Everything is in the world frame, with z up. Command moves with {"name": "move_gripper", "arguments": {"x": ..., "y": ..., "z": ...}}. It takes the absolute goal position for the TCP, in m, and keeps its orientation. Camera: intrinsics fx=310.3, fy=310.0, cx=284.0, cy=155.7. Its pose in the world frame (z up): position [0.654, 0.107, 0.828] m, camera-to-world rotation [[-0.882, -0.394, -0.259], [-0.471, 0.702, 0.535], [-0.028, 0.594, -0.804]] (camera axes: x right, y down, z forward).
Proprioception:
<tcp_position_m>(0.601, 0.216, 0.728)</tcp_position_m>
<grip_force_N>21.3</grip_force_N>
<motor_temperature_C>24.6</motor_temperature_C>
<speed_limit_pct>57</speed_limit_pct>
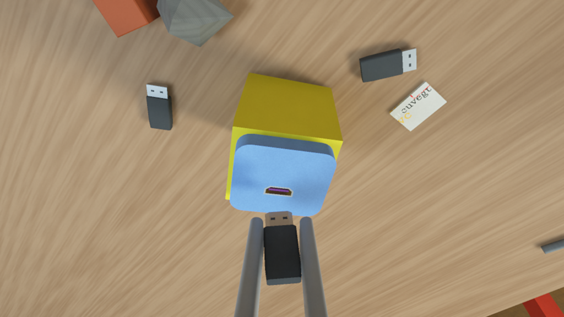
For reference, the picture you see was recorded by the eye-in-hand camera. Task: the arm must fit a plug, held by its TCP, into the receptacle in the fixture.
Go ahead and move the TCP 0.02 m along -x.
{"name": "move_gripper", "arguments": {"x": 0.581, "y": 0.216, "z": 0.728}}
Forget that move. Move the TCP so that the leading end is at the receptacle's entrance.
{"name": "move_gripper", "arguments": {"x": 0.602, "y": 0.214, "z": 0.713}}
